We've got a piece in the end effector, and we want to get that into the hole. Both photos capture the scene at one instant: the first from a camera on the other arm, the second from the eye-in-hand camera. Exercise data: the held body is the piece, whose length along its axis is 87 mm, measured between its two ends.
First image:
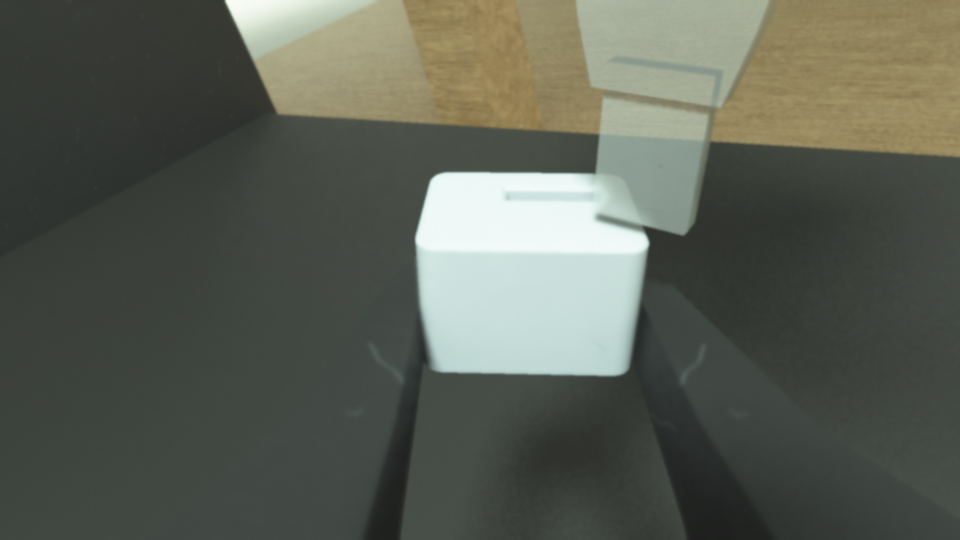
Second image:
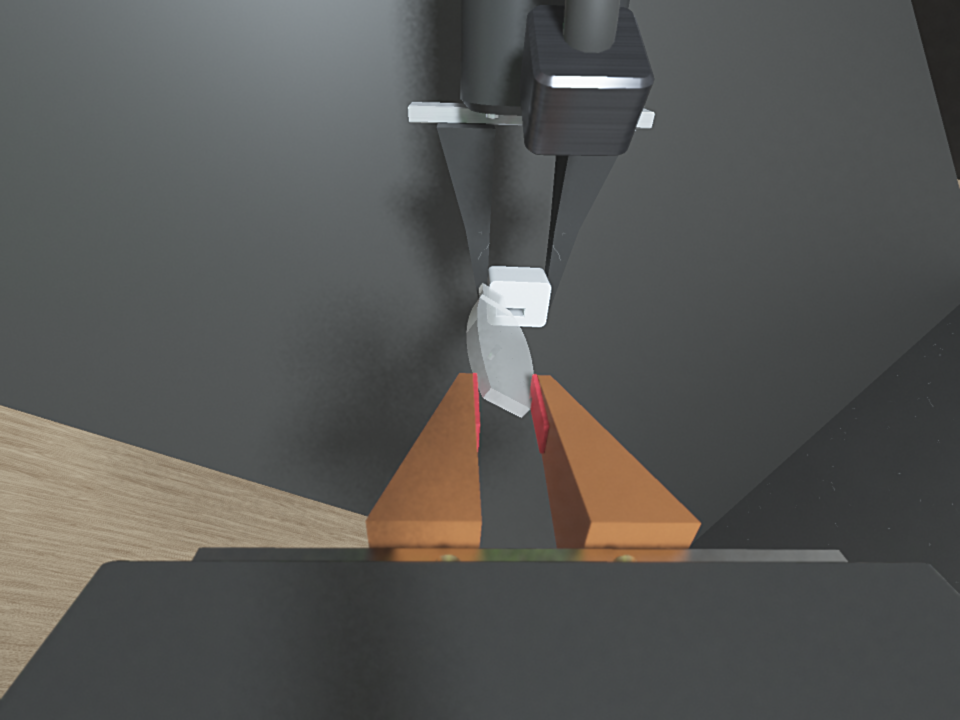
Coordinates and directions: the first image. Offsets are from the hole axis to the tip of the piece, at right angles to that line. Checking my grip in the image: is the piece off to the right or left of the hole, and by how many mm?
Right, 12.3 mm
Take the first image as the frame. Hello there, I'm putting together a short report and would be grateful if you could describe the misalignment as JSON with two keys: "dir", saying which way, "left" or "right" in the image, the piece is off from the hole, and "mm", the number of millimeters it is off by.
{"dir": "right", "mm": 12.3}
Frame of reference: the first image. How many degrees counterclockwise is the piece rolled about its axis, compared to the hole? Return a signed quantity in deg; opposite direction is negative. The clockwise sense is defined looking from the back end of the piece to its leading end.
-31
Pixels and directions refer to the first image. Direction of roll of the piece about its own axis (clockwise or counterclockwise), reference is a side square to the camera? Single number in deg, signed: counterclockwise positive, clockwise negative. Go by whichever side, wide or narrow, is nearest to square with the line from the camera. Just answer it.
-17
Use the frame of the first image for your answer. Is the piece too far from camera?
No
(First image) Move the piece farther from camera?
Yes
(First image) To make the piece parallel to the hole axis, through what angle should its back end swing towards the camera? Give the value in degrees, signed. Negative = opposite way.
0
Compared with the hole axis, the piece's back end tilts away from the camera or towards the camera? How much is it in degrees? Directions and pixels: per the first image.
0°
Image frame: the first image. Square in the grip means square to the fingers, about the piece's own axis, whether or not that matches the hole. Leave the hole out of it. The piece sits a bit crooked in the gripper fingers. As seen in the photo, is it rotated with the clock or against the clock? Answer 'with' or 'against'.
with
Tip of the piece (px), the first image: x=641, y=219
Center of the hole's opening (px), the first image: x=553, y=193
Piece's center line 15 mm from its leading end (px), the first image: x=658, y=105
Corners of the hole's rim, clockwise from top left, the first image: x=506, y=187, x=598, y=188, x=602, y=200, x=506, y=199
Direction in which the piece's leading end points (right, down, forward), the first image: [0.01, 0.85, 0.53]
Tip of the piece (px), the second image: x=491, y=291
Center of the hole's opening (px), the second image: x=510, y=312
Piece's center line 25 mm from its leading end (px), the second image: x=494, y=314
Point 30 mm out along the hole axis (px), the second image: x=516, y=342
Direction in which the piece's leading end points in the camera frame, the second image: [-0.03, -0.54, 0.84]
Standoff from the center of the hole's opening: 1.9 mm
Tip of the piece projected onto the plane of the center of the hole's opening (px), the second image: x=491, y=290
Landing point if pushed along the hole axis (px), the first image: x=640, y=231
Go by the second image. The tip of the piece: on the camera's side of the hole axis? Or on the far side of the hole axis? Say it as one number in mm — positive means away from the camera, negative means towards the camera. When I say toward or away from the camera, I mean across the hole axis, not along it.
-13.9
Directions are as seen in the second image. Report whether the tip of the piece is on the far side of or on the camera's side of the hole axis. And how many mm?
13.9 mm to the camera's side
